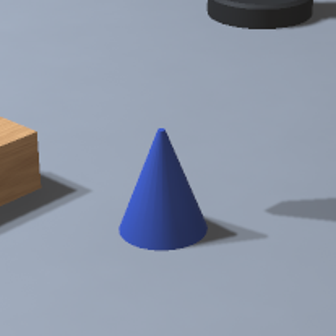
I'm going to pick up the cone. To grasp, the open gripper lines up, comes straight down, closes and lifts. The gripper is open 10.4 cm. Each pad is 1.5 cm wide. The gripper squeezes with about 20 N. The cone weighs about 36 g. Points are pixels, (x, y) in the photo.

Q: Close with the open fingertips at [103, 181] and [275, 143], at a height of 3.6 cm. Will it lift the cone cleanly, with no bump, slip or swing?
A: Yes.
